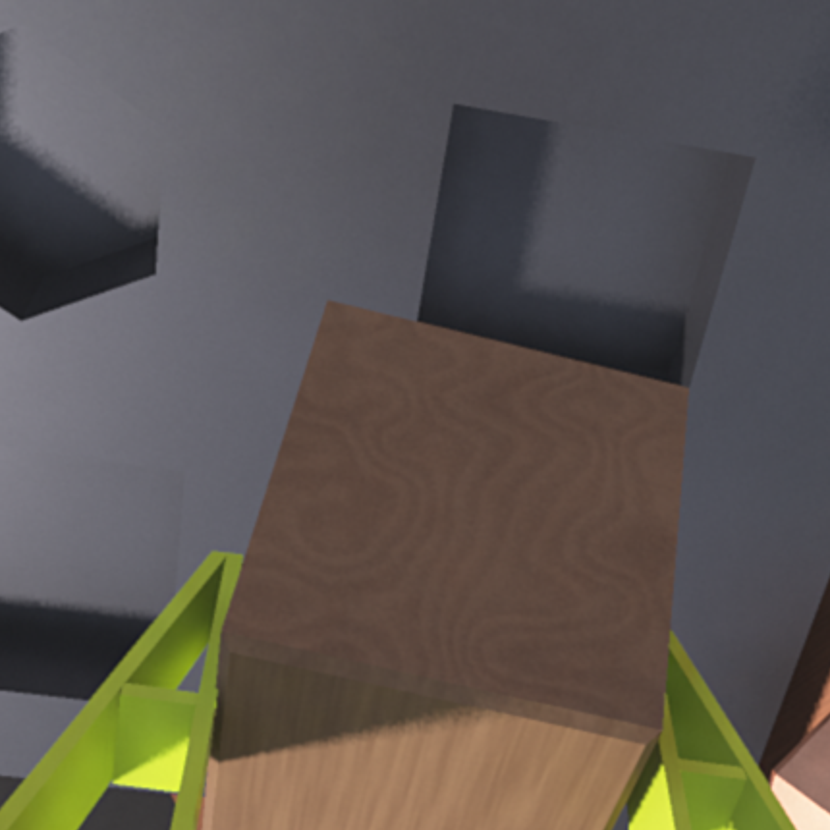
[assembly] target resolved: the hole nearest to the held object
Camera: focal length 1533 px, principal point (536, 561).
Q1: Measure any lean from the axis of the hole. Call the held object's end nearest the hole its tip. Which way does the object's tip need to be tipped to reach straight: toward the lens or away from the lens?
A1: Away from the lens, by 13°.
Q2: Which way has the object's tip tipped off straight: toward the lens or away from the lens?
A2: Toward the lens, by 13°.
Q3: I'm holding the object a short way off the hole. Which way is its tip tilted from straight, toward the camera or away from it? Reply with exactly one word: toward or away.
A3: toward
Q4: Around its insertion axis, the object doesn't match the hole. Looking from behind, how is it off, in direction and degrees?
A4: Clockwise by 2°
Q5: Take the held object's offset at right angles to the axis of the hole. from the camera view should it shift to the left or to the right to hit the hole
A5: to the right
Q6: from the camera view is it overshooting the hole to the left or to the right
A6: to the left
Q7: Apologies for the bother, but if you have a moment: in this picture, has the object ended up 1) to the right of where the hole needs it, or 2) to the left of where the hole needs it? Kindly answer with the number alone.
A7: 2
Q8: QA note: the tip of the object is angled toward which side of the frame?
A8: Right
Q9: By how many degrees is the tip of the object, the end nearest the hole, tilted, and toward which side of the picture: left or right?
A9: 10° to the right
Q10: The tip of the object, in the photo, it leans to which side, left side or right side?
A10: right
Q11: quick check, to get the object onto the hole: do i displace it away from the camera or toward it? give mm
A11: away from the camera, 5 mm
